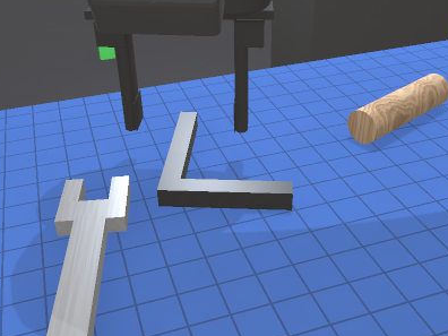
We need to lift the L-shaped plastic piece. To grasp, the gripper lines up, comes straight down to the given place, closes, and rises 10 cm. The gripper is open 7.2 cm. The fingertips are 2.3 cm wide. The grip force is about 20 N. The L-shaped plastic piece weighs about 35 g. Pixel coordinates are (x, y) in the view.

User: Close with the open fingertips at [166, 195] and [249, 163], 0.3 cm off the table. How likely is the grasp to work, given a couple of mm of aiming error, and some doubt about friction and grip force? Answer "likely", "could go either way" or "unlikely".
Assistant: unlikely
